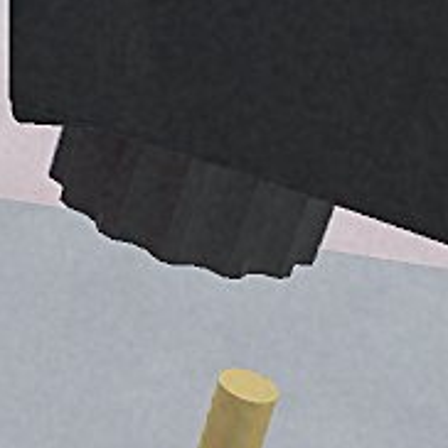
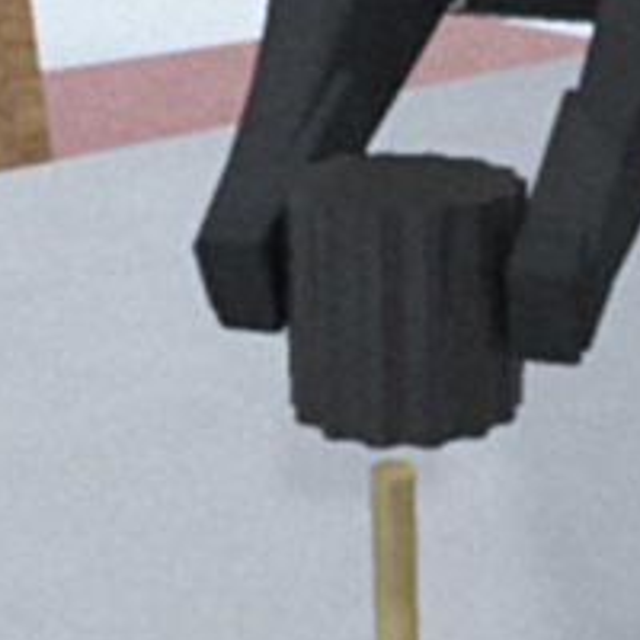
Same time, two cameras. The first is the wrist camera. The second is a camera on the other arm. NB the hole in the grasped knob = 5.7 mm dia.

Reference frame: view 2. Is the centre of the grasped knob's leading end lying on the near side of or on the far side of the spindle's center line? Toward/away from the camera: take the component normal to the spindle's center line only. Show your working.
View 2: leading end at [407, 401], spindle at [392, 469]
View 1: leading end at [183, 206], spindle at [248, 385]
Let g be the gap along the axis, d the offset away from view 2's camera, and s the offset to the right in view 2
s ≈ 1.8 mm
In view 2 it looks 7.1 mm out along the axis: 0.88 g + 0.48 d = 7.1
In view 1 it looks -9.8 mm across the axis (right is positive): 0.95 d - 0.32 s = -9.8
Solving: g = 13.4 mm, d = -9.7 mm
Answer: Near side

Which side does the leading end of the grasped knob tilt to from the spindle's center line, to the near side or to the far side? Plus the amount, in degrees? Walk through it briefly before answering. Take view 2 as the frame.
If it were straight, the grasped knob would be seen about 64° from end-on
It's seen about 67° from end-on
Its top leans 67 - 64 = 3° to the far side, so its leading end points to the near side
Answer: Near side, 3 degrees

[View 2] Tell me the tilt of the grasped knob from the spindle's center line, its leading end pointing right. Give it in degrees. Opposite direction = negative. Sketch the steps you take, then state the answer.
Leading end at [407, 401]
20 mm back along its center line: [405, 217]
If it were straight, that would be at [404, 220]
The difference has a component of 1.7 px right
At about 10.14 px/mm, that's 1.7 / 10.14 = 0.2 mm
Its top leans asin(0.2 / 20) = 1° that way, so its leading end points left
Answer: -1
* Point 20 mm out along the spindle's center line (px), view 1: [313, 177]
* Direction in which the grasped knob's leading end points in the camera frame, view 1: [-0.29, 0.91, 0.29]
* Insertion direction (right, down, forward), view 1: [-0.25, 0.93, 0.26]
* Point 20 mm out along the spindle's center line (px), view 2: [388, 309]
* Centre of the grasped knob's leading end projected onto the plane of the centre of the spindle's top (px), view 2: [409, 512]
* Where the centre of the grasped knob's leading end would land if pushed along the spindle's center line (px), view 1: [145, 342]

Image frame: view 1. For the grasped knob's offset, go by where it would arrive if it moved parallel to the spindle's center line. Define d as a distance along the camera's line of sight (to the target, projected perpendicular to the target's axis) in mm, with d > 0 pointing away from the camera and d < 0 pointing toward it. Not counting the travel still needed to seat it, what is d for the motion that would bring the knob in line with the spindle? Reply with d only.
-1.9

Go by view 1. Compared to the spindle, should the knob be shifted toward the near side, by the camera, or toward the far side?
Toward the near side, 1.9 mm.
